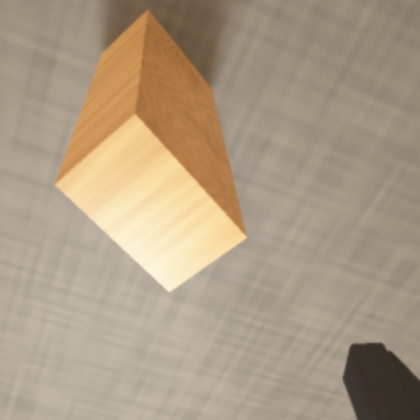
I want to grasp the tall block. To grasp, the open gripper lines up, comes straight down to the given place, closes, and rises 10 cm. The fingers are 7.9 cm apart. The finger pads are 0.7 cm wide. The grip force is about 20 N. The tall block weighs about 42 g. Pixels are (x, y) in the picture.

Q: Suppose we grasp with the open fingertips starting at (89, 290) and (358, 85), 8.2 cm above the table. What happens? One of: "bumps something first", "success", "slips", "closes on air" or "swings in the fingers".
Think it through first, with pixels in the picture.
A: Way in: clear.
The fingers overlap it by 2.0 cm from their tips.
Width at the pads: 2.1 cm
Once gripped, the pads press on it head-on.
Weight: about 42 g
Center of mass: (156, 122), 1.5 cm horizontally from the middle of where it's gripped
The pads can hold that.
Answer: success
